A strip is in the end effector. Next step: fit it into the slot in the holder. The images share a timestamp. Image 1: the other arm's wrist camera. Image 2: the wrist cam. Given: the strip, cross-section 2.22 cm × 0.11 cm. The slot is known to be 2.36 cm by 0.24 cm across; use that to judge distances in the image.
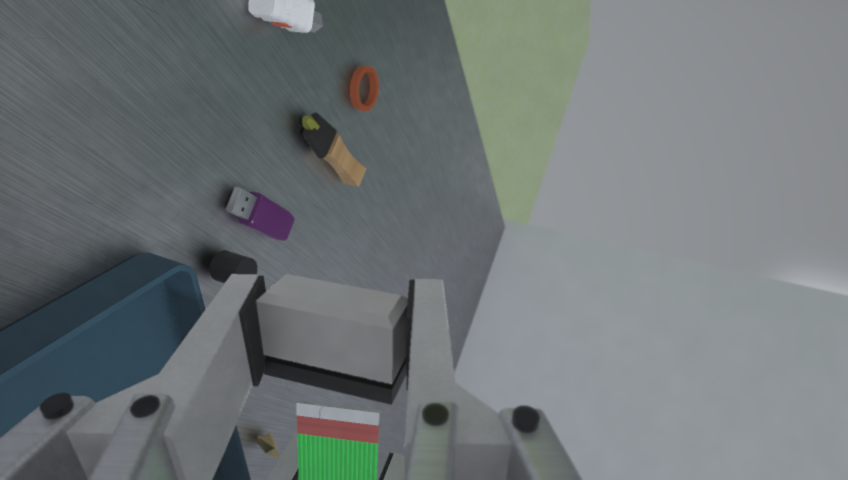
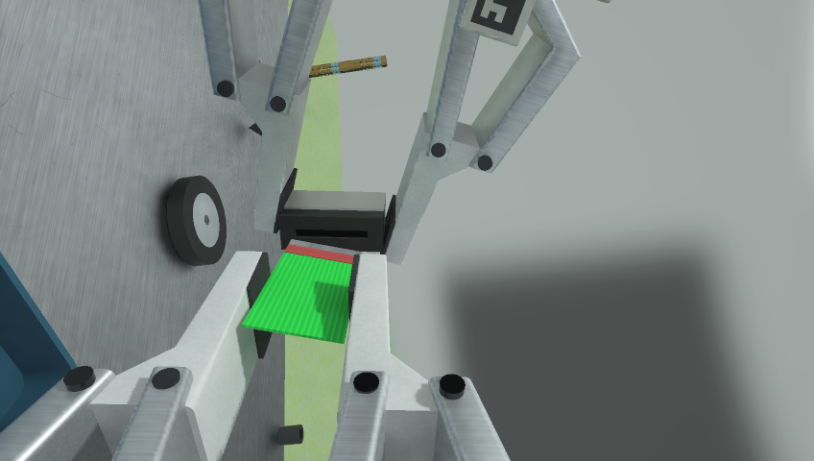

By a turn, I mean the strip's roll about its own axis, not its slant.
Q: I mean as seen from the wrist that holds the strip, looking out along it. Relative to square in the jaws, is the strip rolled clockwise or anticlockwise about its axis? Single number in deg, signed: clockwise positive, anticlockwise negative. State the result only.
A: 10
